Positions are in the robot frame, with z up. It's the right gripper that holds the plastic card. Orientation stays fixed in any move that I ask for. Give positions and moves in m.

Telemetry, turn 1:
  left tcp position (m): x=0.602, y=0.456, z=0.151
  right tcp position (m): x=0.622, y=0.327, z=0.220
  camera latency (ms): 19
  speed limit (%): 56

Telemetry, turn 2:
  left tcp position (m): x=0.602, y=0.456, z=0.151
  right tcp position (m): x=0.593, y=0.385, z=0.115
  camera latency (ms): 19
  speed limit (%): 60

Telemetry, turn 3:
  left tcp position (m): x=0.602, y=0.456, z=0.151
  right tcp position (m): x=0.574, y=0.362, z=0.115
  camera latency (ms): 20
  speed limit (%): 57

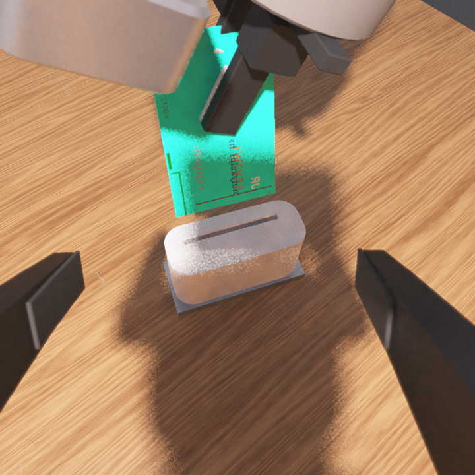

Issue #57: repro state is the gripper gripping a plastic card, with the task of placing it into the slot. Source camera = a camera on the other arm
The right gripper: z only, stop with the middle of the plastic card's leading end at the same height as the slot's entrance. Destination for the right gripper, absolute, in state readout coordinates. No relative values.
x=0.574, y=0.362, z=0.090
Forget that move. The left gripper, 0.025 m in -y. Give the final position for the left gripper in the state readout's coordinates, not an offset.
x=0.602, y=0.431, z=0.151
